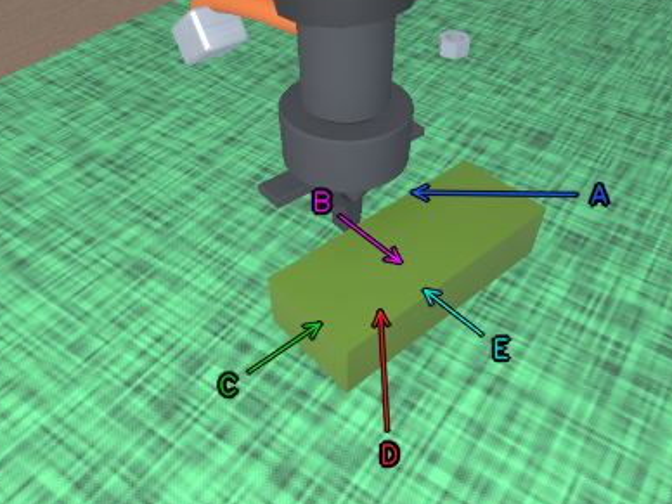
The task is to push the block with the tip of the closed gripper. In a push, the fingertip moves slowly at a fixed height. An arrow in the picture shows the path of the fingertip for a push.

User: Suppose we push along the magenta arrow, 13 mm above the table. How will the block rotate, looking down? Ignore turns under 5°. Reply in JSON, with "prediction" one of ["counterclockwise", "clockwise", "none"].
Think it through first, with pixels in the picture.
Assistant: The push goes from [339, 215] to [400, 262].
In the picture, it goes mostly right.
The center of mass is at [412, 263]. Projected to the push's height, it's at [412, 269].
The push's line passes through the center of mass.
Pushing right, through the center of mass, slides it with almost no turn.
Answer: {"prediction": "none"}
